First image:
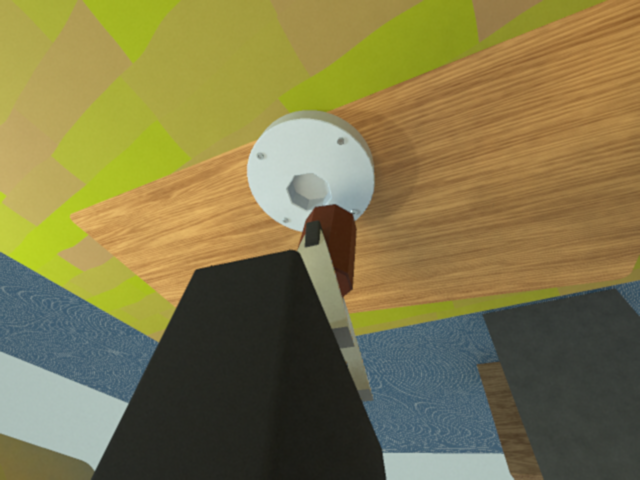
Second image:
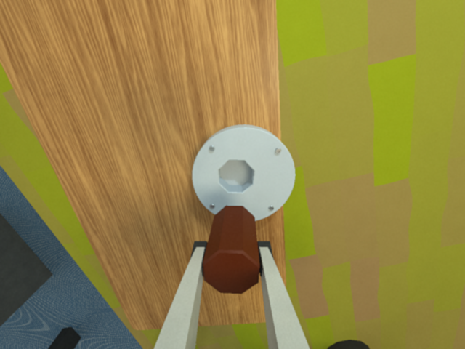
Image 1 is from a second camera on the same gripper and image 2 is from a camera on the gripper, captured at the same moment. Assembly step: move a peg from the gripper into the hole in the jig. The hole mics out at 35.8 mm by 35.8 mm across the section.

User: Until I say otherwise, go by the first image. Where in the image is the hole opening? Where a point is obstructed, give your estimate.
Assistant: [309, 193]

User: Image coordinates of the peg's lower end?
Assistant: [331, 223]

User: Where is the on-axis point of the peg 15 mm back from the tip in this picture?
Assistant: [328, 237]

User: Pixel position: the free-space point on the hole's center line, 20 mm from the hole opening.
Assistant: [305, 206]

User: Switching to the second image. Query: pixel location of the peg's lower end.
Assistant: [234, 222]

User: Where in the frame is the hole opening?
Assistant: [236, 177]

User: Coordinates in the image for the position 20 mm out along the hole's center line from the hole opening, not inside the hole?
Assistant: [236, 185]

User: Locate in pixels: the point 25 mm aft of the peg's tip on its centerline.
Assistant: [233, 241]

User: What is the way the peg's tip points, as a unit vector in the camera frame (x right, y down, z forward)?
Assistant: [0.05, -0.35, 0.94]

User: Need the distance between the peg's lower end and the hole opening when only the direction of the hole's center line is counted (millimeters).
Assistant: 46

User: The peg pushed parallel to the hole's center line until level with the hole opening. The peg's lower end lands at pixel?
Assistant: [234, 197]

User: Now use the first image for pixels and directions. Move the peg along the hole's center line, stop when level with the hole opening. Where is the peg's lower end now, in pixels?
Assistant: [336, 190]

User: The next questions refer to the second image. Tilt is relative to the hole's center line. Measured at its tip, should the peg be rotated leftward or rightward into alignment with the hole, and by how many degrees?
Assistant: Leftward, 2°

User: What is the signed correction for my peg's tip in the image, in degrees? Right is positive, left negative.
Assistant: -2°

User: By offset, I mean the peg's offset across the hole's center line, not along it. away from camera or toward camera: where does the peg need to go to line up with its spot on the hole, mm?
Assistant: toward camera, 24 mm
